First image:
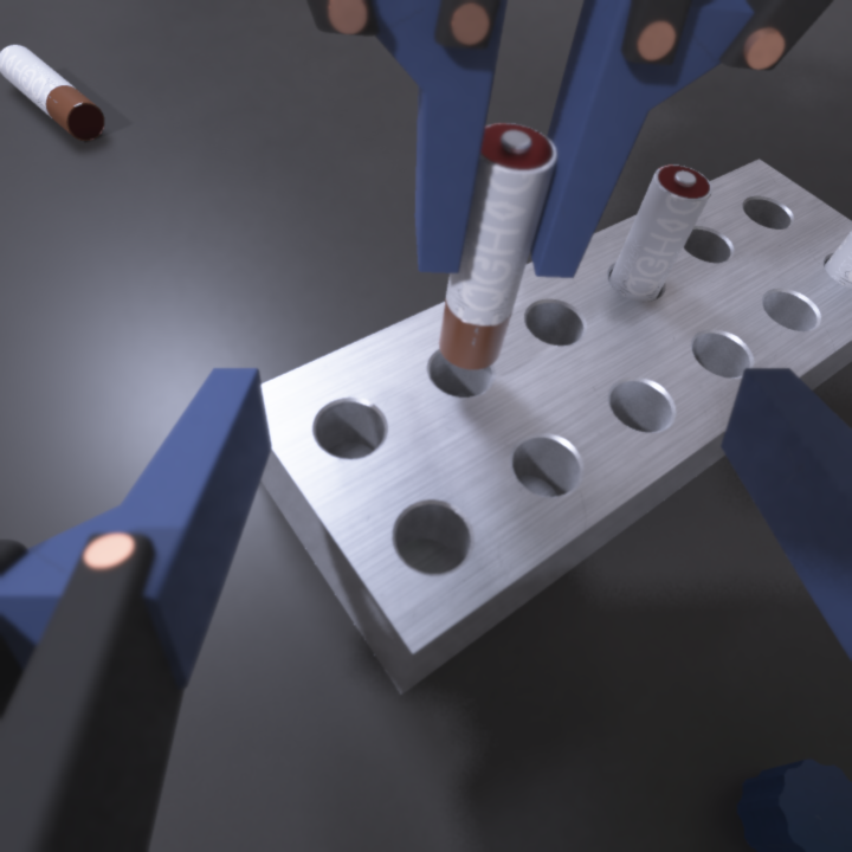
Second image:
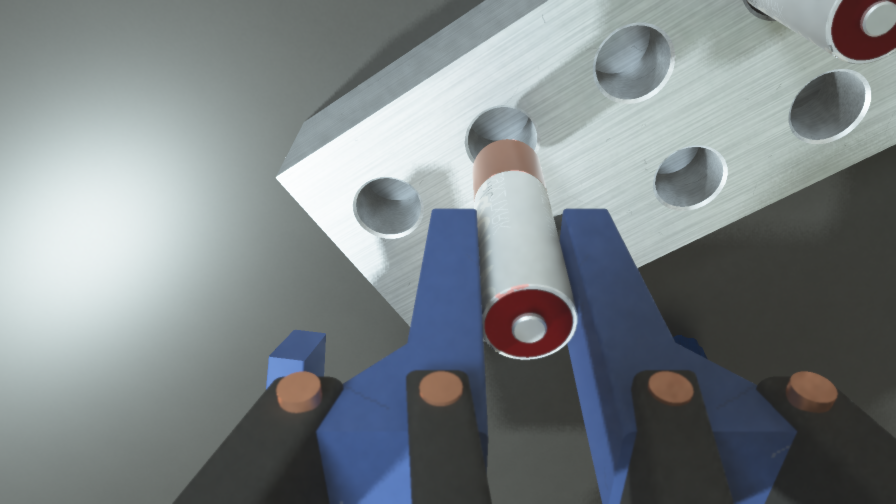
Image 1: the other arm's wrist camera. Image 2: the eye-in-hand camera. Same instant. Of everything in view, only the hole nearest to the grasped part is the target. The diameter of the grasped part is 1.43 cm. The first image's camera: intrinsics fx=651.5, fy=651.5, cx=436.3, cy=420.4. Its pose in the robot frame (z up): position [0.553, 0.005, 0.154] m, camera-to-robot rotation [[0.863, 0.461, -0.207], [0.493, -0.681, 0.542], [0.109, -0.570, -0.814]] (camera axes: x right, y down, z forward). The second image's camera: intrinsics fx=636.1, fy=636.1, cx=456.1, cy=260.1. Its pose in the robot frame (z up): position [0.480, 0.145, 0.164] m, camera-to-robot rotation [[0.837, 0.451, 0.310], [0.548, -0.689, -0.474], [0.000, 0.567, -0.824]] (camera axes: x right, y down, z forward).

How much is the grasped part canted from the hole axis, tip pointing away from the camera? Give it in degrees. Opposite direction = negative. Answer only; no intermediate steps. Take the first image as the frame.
0
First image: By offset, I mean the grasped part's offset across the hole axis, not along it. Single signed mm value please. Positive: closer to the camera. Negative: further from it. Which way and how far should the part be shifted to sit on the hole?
-1.6
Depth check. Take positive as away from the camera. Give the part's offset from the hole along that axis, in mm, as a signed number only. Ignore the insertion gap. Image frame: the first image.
-1.6
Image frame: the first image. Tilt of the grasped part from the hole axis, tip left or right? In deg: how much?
0 degrees
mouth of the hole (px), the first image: (461, 370)
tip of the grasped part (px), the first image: (469, 346)
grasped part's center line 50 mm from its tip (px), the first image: (515, 145)
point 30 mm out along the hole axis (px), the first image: (481, 277)
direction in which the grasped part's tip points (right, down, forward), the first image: [-0.11, 0.57, 0.81]
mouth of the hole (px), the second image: (502, 141)
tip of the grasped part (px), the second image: (506, 170)
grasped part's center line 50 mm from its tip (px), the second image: (528, 325)
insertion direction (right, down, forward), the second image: [0.00, -0.57, 0.82]
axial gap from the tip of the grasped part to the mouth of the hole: 10.7 mm
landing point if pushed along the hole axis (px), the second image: (503, 148)
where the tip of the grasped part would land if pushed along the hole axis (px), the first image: (462, 375)
